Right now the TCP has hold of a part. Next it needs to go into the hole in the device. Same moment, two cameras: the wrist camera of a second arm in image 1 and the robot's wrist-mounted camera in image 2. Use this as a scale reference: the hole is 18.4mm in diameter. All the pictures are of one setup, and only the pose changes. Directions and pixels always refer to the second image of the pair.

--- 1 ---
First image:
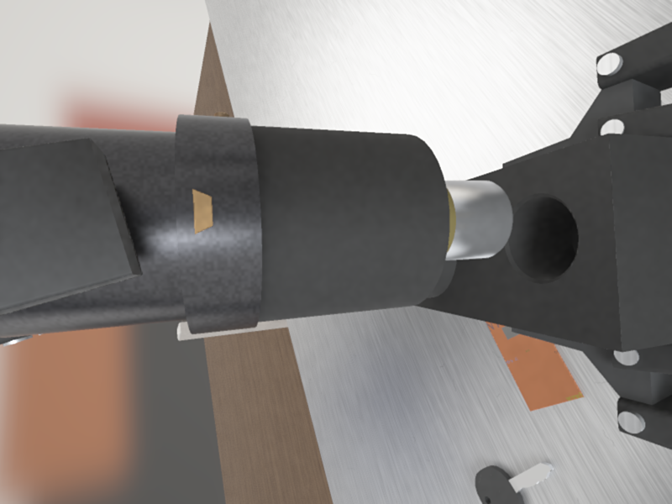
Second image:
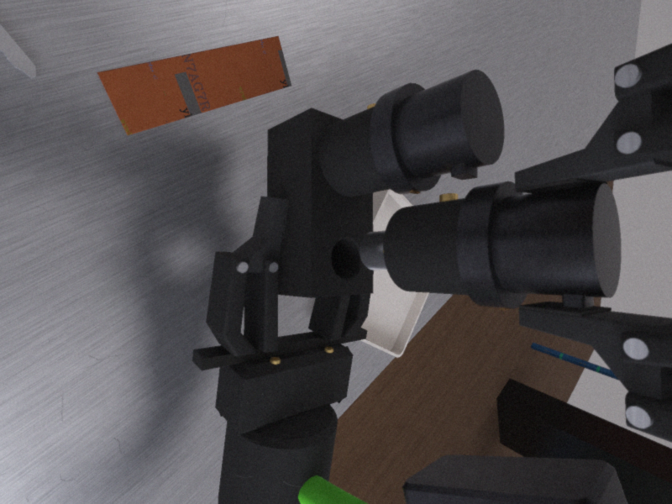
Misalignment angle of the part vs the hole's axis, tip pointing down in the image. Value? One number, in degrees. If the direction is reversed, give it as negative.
0
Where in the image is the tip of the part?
(371, 250)

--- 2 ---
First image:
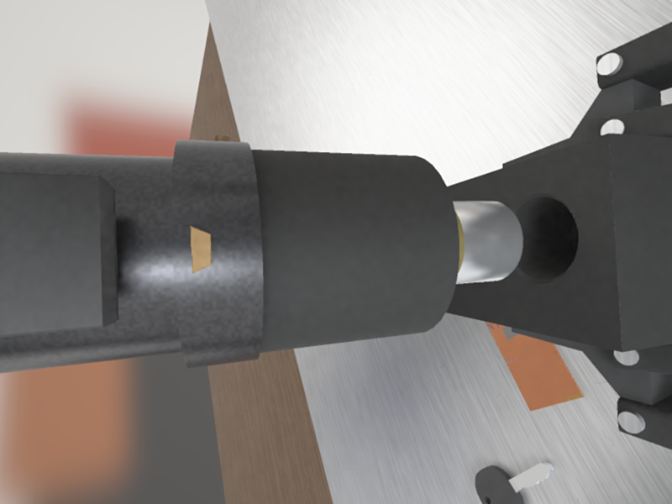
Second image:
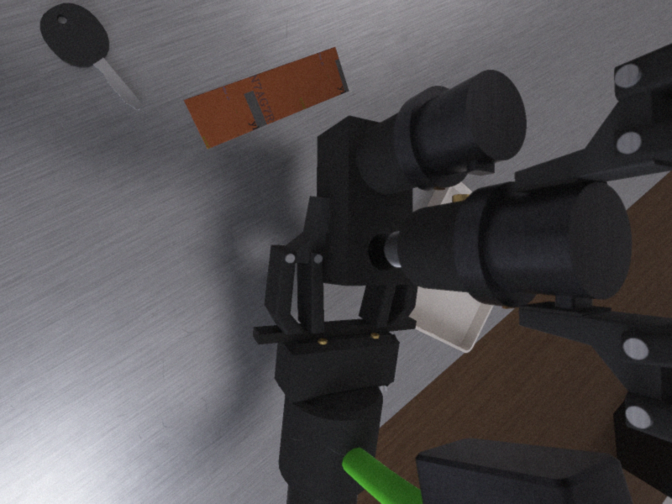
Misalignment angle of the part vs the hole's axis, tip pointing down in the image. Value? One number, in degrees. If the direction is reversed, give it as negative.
0
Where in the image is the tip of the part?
(398, 249)

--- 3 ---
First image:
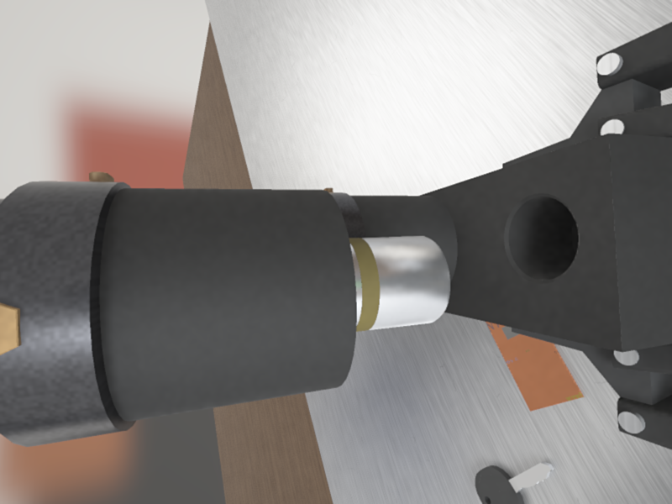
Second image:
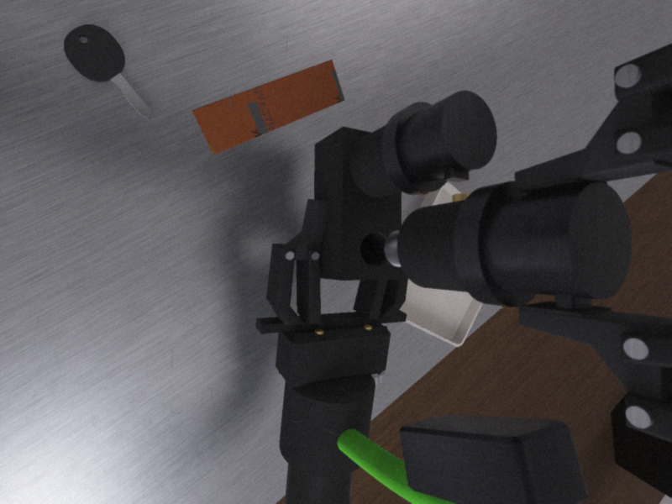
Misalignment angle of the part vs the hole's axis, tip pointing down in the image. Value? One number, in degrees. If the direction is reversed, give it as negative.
0
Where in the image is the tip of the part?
(398, 248)
